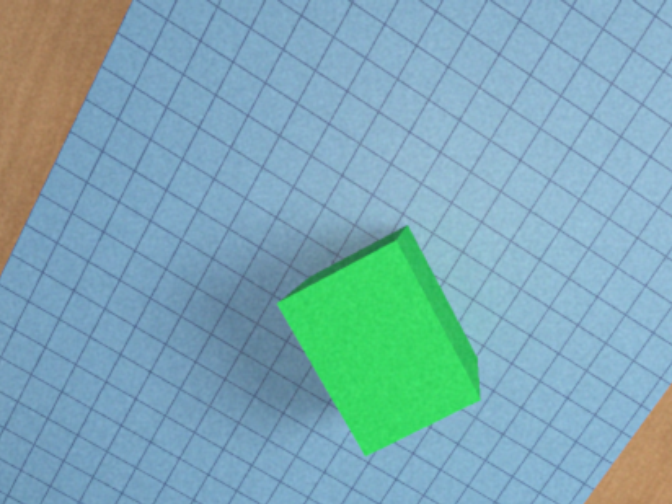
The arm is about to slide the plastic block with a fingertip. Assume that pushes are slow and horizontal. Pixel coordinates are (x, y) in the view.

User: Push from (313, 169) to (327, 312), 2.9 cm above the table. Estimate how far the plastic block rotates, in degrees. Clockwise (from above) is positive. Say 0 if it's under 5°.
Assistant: -17
